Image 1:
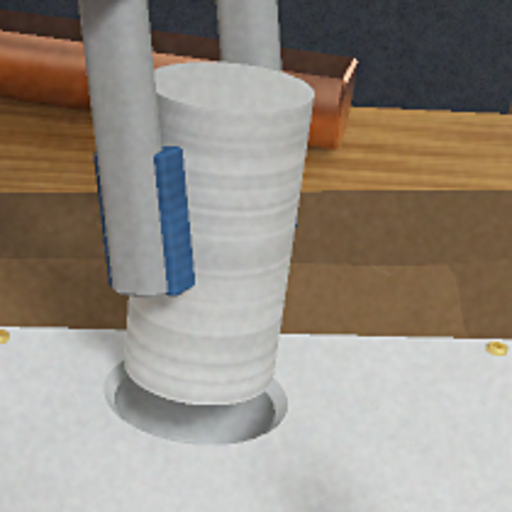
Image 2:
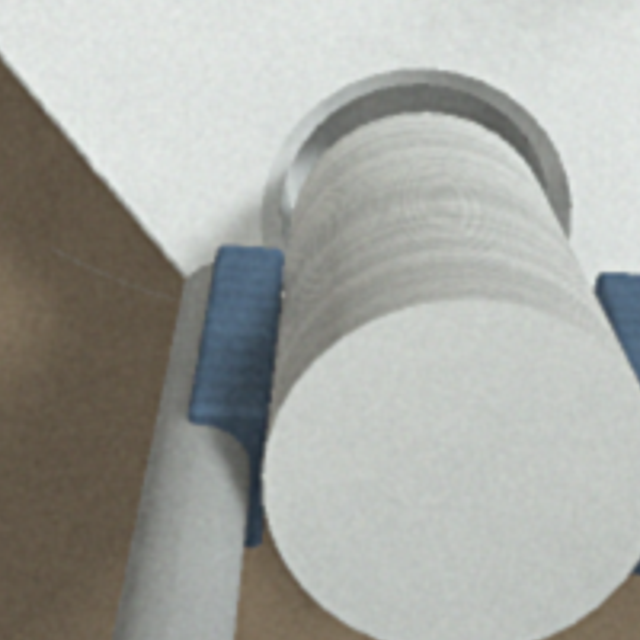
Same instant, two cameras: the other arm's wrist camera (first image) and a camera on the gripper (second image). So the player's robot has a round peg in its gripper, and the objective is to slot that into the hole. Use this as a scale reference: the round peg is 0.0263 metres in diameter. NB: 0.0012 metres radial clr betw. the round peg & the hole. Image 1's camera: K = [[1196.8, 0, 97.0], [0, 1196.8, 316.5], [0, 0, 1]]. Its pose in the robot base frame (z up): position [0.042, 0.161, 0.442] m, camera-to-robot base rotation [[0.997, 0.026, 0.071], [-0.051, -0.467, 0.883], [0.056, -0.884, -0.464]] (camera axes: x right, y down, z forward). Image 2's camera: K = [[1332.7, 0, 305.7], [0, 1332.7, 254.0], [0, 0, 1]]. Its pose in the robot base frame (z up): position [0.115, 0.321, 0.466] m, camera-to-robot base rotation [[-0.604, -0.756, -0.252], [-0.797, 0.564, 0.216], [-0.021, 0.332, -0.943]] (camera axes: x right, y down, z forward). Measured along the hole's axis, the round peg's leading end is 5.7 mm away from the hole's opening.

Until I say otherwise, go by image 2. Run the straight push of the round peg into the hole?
Yes. It's lined up and straight, so push it straight in.
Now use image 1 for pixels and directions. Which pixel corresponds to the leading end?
(198, 365)
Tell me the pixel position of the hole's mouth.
(195, 393)
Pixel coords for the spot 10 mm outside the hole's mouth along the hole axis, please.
(200, 344)
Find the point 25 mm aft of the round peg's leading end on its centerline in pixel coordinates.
(213, 234)
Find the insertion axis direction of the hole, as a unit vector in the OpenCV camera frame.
[-0.06, 0.88, 0.46]
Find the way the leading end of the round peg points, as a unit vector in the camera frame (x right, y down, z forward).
[-0.06, 0.88, 0.46]
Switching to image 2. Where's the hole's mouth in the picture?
(415, 221)
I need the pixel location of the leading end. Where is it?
(419, 239)
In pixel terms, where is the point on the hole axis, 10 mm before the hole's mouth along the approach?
(421, 253)
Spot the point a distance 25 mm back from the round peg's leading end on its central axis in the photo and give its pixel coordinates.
(436, 335)
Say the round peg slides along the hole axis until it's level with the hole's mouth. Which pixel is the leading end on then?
(415, 221)
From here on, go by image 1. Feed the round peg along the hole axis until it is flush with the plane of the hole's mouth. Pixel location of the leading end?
(195, 393)
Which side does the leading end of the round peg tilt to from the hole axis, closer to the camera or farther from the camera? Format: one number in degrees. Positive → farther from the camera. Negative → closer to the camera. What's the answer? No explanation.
-0.1
